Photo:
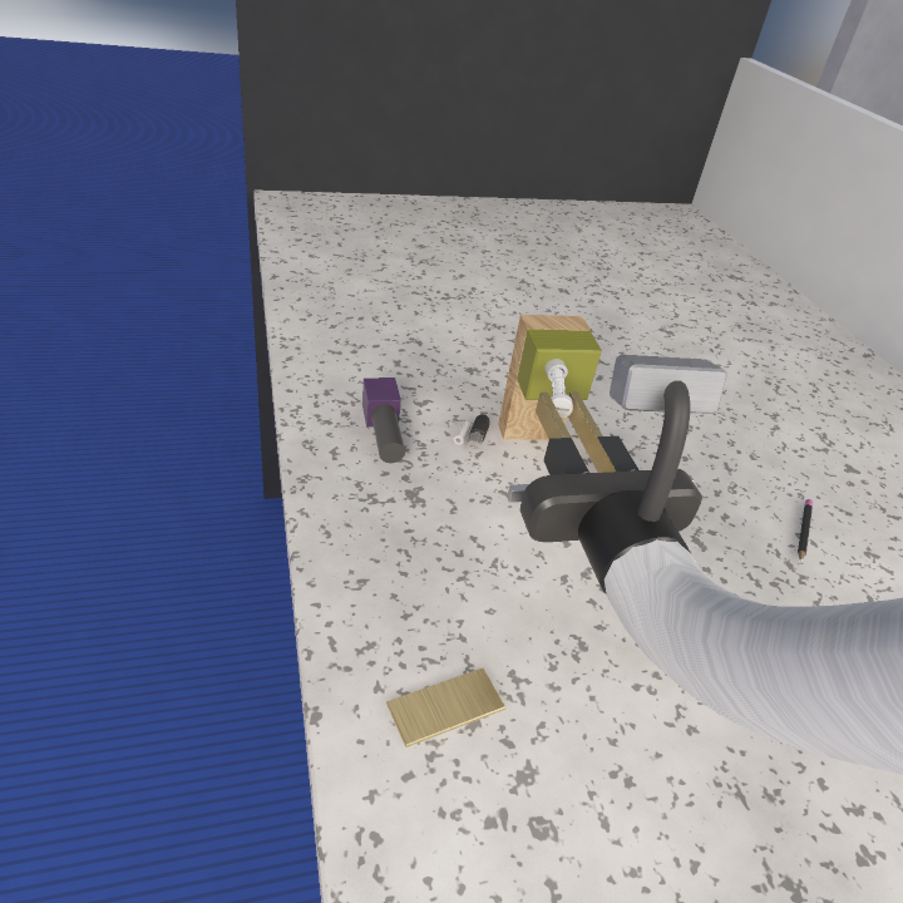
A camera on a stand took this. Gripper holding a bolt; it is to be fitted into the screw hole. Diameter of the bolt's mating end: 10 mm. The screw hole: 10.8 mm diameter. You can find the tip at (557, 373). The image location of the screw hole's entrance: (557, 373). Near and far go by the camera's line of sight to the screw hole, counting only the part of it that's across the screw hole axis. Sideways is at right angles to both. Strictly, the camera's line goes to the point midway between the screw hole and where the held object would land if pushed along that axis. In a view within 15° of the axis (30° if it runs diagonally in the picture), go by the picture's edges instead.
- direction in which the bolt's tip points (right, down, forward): [0.06, -0.61, 0.79]
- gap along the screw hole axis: 4 mm
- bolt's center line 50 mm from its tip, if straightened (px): (574, 409)
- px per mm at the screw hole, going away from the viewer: 1.0
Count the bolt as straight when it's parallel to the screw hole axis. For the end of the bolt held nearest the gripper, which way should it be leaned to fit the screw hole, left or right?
right
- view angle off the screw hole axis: 38.4°
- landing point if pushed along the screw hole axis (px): (556, 370)
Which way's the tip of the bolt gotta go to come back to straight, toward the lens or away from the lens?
Toward
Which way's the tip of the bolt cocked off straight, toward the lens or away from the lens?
Away
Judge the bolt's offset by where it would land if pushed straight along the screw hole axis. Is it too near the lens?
Yes
